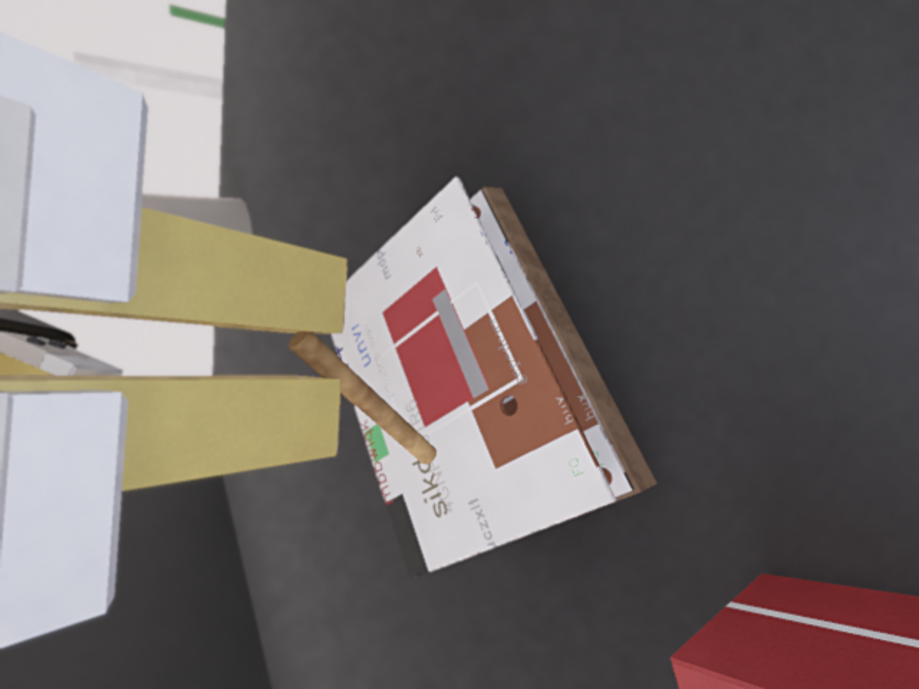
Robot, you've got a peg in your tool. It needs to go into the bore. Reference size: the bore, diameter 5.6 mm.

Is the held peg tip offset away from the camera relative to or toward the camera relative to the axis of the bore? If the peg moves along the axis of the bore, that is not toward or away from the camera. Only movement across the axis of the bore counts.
away
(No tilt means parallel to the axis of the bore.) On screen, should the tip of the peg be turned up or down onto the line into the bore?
up
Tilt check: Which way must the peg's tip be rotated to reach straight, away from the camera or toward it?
The tip must be rotated 9.4° toward the camera.
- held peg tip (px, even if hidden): (429, 456)
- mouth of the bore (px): (508, 405)
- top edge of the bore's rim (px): (506, 395)
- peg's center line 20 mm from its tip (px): (375, 407)
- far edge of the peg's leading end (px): (422, 456)
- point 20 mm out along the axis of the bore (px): (463, 409)
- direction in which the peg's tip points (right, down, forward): [0.46, 0.62, 0.64]
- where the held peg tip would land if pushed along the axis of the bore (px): (499, 441)
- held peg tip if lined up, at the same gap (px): (439, 412)
